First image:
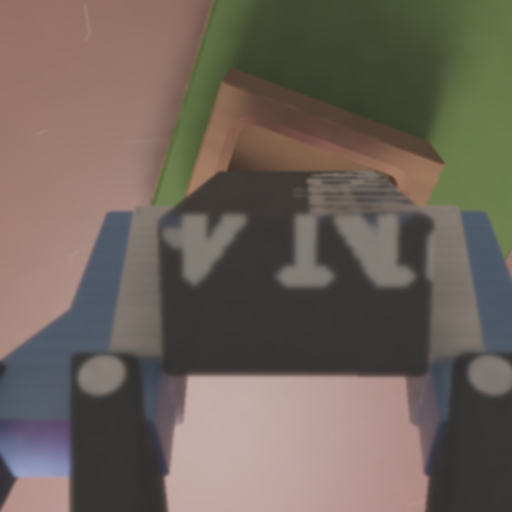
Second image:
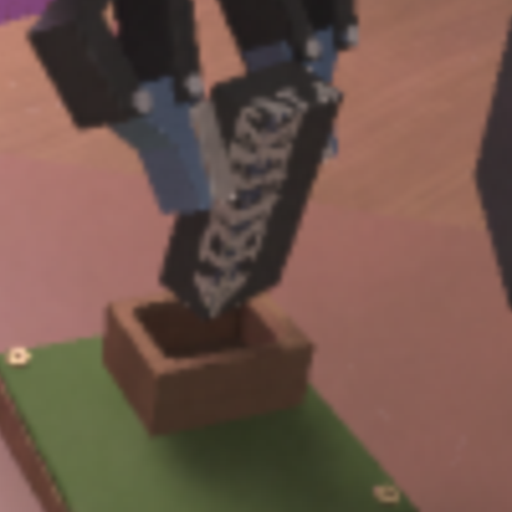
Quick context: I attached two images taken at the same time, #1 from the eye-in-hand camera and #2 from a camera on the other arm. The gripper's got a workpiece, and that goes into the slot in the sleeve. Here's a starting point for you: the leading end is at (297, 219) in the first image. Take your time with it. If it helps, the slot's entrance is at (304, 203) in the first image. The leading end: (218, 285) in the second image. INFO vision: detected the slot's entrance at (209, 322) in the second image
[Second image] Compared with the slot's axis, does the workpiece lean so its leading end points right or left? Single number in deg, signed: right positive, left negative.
-7
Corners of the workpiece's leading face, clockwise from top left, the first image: (221, 175), (374, 175), (372, 263), (222, 263)

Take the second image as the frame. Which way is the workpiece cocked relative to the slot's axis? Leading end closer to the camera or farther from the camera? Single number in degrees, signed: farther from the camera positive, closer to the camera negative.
+6

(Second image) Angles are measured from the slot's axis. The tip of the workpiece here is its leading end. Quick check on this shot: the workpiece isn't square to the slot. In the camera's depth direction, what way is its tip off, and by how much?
Away from the camera, 6°

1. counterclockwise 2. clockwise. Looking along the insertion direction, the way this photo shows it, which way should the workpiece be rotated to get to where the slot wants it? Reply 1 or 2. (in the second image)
2
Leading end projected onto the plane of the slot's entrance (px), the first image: (297, 202)
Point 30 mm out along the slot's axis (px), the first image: (306, 262)
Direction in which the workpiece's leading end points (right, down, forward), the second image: [-0.21, 0.82, 0.54]
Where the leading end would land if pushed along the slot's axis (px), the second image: (213, 321)
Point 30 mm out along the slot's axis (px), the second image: (224, 214)
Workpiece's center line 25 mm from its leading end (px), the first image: (297, 245)

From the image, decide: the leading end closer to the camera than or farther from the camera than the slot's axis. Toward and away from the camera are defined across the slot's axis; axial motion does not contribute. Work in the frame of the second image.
Farther

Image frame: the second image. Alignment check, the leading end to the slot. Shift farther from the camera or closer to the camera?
Closer
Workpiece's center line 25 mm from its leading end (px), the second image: (244, 201)
